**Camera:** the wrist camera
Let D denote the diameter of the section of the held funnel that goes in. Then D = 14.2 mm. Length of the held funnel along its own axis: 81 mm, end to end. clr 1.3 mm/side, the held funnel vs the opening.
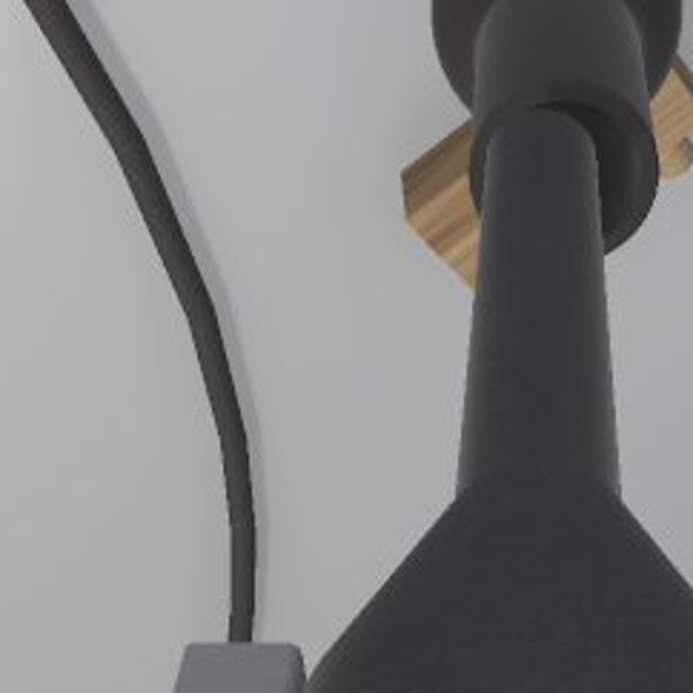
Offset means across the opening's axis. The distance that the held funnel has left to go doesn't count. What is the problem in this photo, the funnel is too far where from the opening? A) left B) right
A
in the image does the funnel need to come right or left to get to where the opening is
right
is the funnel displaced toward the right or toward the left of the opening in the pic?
toward the left
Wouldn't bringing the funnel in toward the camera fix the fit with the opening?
No
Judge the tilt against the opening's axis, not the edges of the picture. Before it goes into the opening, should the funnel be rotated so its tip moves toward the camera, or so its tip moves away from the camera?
It should be rotated so its tip moves away from the camera.
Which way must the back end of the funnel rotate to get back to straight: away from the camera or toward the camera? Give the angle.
Toward the camera, 11°
